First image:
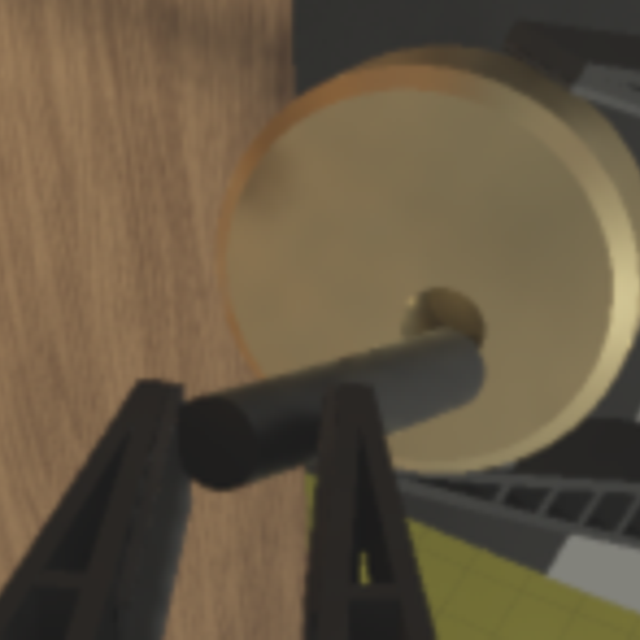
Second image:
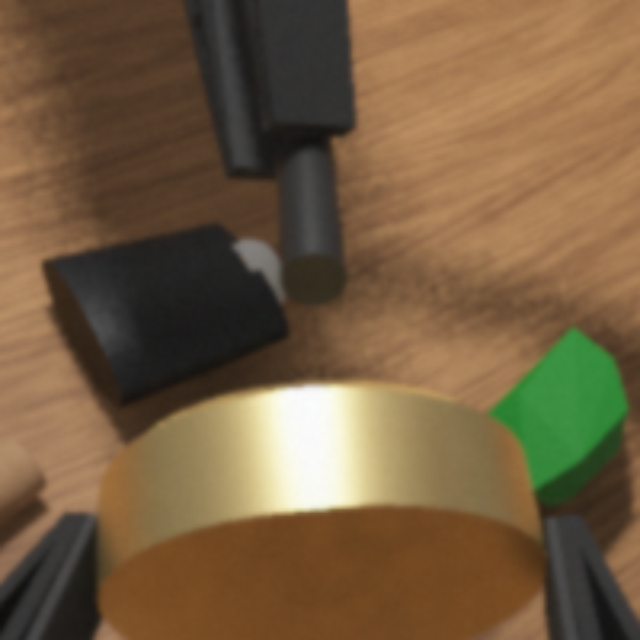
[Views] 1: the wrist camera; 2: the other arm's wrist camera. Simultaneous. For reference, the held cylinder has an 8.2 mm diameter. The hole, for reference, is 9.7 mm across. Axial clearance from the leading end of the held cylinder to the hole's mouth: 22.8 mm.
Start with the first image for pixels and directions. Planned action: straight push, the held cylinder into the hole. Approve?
Not yet. Swing the held cylinder's back end 13° right and 8° down in the image, pivoting on its tip. Shift the held cylinder 6.5 mm left and 3.7 mm down in the image. Then guide it straight in.
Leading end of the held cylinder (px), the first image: [447, 369]
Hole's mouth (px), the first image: [442, 328]
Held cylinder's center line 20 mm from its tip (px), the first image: [338, 405]
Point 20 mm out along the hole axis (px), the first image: [390, 387]
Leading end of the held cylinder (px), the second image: [314, 279]
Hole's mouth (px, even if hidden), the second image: [279, 462]
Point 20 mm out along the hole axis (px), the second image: [267, 322]
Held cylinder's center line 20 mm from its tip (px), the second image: [307, 191]
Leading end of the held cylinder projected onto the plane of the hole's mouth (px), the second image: [332, 439]
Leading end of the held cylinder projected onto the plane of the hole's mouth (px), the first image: [500, 301]
